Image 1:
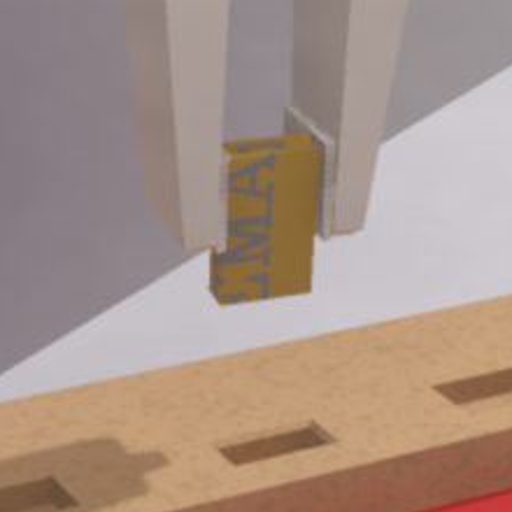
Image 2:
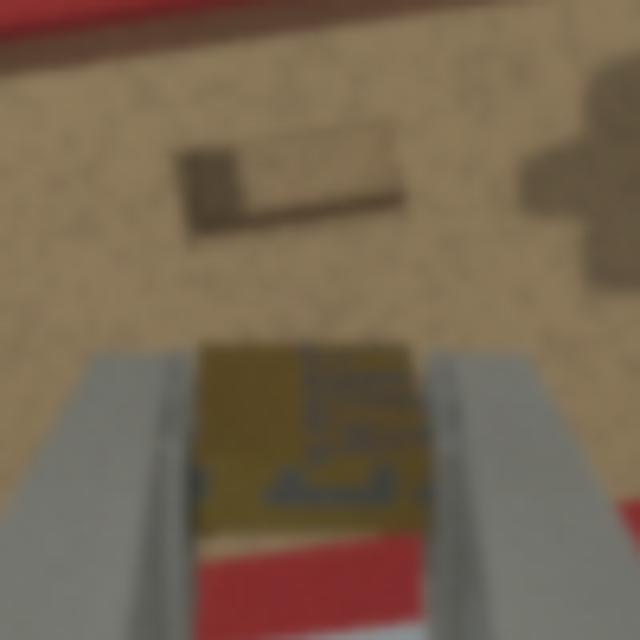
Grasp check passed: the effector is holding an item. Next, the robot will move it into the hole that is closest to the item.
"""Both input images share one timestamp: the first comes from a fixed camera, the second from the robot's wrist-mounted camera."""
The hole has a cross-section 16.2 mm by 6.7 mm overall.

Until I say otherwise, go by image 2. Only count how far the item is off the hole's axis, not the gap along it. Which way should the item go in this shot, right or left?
It should go left.

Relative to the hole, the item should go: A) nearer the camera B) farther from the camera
A

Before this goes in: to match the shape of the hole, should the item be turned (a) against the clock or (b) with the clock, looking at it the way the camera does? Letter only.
a

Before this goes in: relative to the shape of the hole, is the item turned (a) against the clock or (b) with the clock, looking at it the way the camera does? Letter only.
b

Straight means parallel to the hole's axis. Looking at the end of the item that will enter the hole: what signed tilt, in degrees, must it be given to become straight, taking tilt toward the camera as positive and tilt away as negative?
6°
